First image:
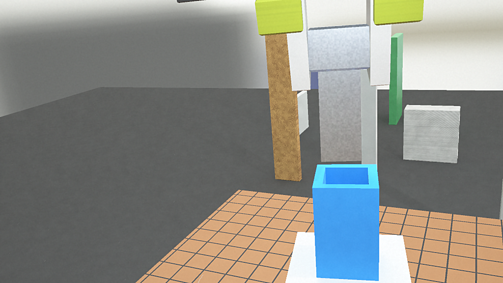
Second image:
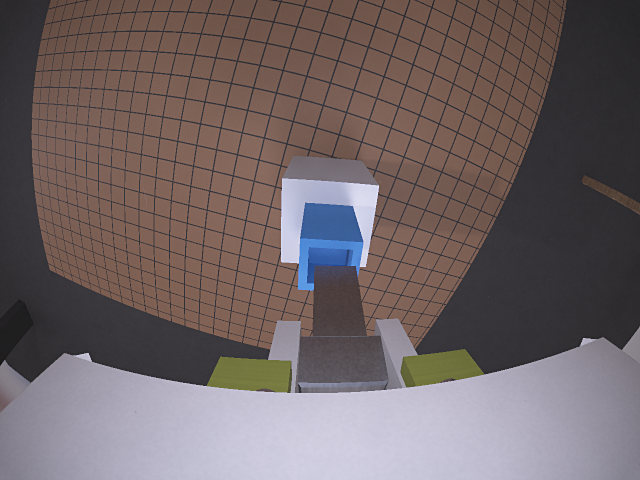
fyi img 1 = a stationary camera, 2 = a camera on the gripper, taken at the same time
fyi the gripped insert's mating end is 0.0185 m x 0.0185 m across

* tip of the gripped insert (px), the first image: [340, 155]
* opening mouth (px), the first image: [345, 175]
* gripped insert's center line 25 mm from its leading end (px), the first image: [339, 104]
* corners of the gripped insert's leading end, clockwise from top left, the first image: [321, 151], [358, 150], [361, 160], [321, 161]
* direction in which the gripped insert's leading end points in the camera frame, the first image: [0.07, 0.97, 0.24]
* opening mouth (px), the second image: [329, 267]
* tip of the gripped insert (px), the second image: [334, 281]
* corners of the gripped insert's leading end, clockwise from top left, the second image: [314, 265], [355, 265], [352, 296], [314, 296]
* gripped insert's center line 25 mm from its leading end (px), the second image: [336, 321]
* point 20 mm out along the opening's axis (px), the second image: [330, 292]
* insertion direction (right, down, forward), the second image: [0.00, -0.46, 0.89]
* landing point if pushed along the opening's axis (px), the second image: [333, 270]
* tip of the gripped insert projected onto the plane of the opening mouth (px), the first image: [341, 174]
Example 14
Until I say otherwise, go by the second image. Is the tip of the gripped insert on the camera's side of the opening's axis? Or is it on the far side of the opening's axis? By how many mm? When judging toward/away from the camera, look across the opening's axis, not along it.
2 mm to the far side
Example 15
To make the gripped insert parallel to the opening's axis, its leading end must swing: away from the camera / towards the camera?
away
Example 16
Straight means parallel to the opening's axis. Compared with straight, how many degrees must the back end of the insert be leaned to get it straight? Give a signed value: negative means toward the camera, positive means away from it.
-4°
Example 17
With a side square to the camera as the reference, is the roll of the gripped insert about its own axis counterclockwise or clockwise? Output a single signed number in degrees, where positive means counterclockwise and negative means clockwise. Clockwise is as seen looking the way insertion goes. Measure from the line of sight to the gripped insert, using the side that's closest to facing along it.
-5
